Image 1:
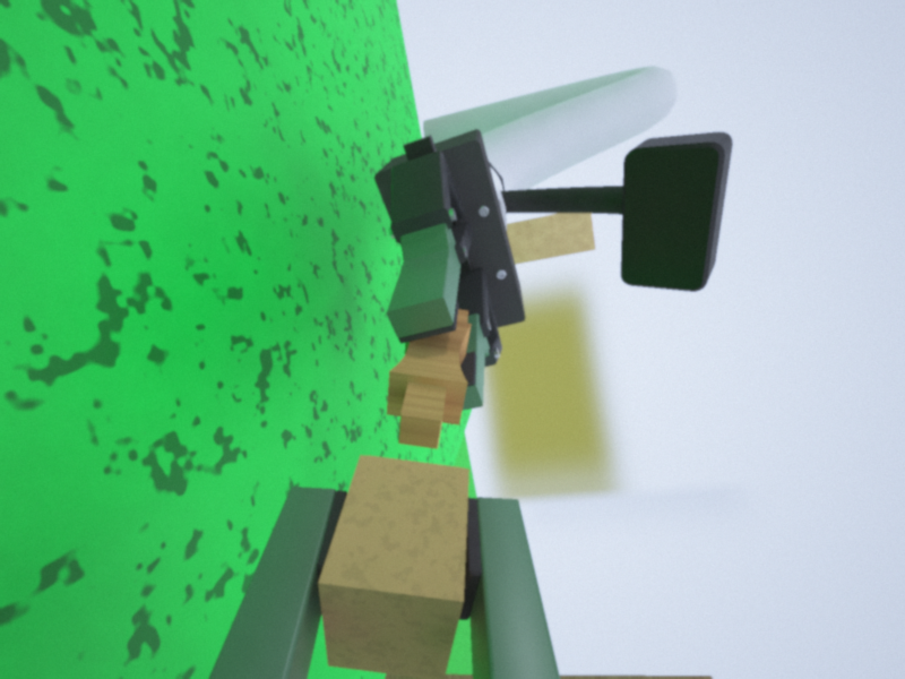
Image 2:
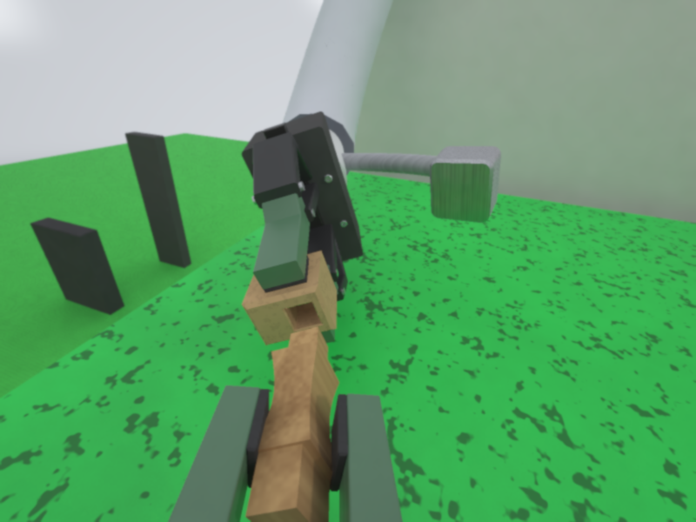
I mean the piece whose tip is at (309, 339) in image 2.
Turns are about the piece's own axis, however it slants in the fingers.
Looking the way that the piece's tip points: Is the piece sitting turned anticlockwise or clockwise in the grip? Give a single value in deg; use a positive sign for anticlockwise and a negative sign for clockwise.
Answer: 25
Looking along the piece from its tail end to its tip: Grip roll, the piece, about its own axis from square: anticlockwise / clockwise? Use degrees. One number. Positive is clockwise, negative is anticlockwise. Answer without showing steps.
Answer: -25
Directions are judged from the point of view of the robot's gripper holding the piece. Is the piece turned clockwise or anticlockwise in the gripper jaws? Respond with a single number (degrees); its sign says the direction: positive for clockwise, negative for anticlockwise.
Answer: -25
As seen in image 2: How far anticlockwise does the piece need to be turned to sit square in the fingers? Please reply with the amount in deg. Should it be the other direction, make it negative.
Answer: -25
